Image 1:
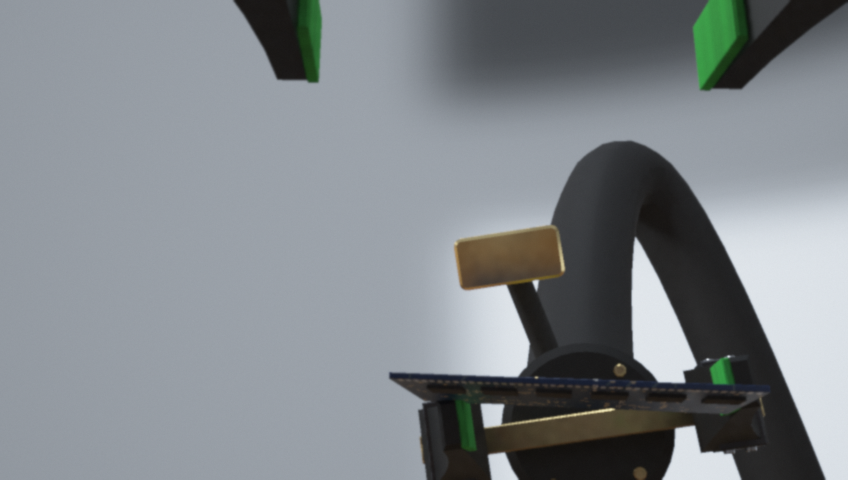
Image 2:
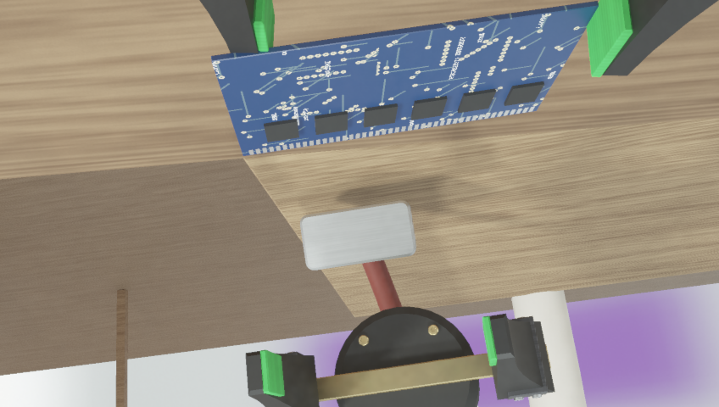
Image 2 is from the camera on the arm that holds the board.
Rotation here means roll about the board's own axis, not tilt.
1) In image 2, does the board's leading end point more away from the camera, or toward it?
away
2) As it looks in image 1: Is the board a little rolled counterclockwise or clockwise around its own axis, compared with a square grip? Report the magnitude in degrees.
clockwise, 11 deg
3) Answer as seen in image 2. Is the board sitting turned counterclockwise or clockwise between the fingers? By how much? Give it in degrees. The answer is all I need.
counterclockwise, 11 deg
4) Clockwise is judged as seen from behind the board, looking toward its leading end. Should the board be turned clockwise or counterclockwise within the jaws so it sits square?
clockwise
